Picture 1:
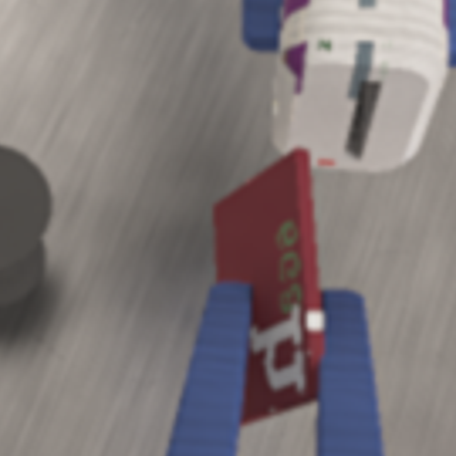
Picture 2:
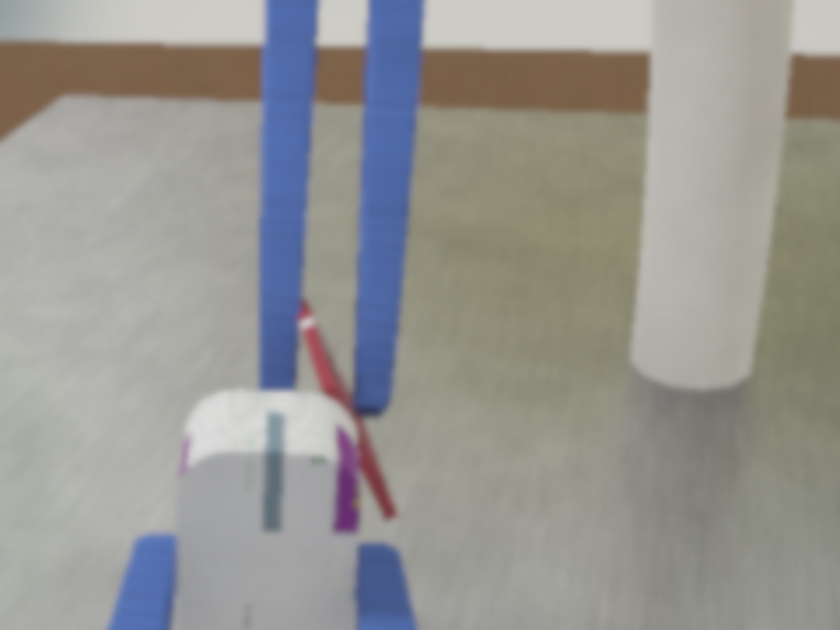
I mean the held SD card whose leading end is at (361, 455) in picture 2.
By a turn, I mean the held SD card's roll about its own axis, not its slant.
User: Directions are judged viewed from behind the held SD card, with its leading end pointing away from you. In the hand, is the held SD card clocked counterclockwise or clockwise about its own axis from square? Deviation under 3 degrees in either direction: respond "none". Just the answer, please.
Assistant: clockwise
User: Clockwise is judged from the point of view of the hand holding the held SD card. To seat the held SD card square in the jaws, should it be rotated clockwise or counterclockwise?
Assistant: counterclockwise
